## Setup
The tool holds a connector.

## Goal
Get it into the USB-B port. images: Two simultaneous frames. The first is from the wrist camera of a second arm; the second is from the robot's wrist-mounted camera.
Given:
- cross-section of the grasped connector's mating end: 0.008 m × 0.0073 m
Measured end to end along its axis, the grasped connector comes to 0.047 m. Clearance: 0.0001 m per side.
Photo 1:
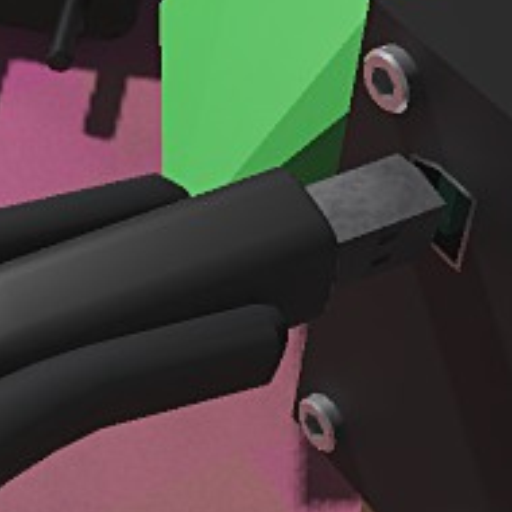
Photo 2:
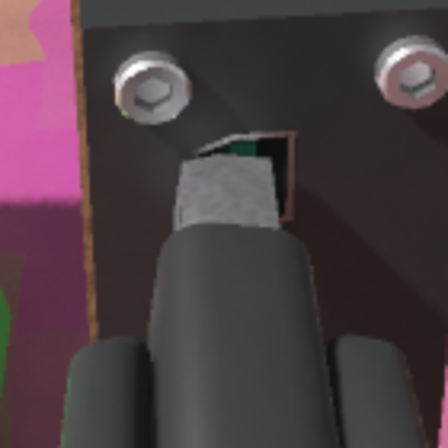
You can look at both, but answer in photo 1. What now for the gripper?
Tilt the connector's rear end 2.2° down in the image and 4.5° closer to the camera, pivoting on its leading end. Twist it 7.7° counterclockwise, as seen from its rear end. Move the connector 1.3 mm down in the image and 1.7 mm closer to the camera. Then guide it straight in.
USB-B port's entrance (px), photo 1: [436, 206]
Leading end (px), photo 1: [416, 200]
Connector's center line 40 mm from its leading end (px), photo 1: [23, 342]
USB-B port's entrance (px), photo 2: [243, 179]
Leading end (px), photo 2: [220, 191]
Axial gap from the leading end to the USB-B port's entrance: 0.5 mm
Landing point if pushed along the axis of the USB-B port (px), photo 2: [219, 187]
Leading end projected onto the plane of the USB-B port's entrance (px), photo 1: [420, 198]

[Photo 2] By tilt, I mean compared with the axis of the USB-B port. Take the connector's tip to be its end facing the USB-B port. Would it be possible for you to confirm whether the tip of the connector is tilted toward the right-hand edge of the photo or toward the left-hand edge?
It is tilted toward the right-hand edge.

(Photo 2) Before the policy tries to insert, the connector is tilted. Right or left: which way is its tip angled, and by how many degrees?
Right, 4.7 degrees
